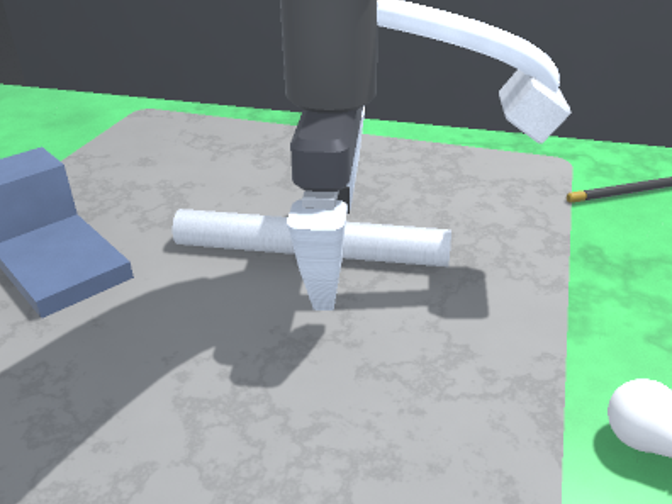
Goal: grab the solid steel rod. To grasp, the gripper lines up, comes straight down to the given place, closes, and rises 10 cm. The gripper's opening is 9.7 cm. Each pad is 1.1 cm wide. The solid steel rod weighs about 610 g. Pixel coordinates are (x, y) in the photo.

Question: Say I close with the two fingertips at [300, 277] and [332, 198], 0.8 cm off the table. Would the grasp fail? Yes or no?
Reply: No
